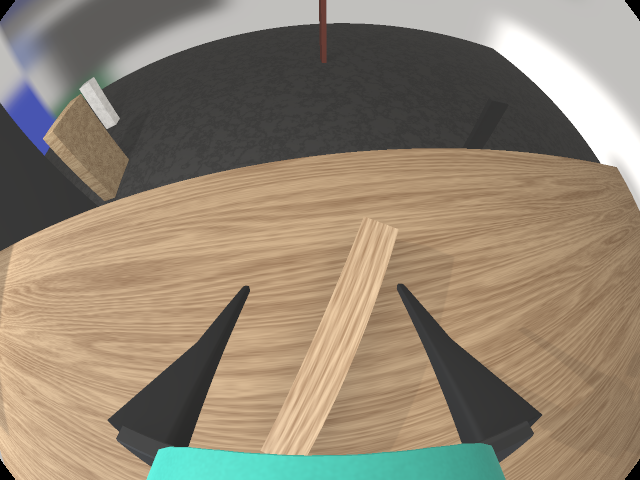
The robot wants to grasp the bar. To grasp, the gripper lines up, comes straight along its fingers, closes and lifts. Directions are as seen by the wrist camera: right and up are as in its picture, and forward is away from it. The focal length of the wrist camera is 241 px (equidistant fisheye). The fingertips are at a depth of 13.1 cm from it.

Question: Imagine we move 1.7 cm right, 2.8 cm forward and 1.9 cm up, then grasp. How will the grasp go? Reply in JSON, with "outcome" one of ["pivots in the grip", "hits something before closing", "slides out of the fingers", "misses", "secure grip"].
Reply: {"outcome": "misses"}

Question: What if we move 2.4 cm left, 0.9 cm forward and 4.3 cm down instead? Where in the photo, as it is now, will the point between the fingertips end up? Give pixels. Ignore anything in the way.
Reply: (285, 351)

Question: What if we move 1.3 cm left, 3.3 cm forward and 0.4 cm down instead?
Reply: (304, 284)
